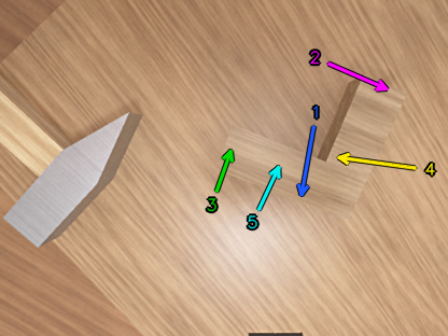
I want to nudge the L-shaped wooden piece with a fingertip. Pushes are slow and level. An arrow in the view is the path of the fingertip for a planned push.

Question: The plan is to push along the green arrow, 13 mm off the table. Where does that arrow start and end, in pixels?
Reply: From [216, 190] to [230, 151]

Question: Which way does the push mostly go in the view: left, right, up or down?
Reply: up

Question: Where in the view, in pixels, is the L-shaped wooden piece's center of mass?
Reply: [314, 156]

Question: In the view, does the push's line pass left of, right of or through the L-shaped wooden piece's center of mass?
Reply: Left of it

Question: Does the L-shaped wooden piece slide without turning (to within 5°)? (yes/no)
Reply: no
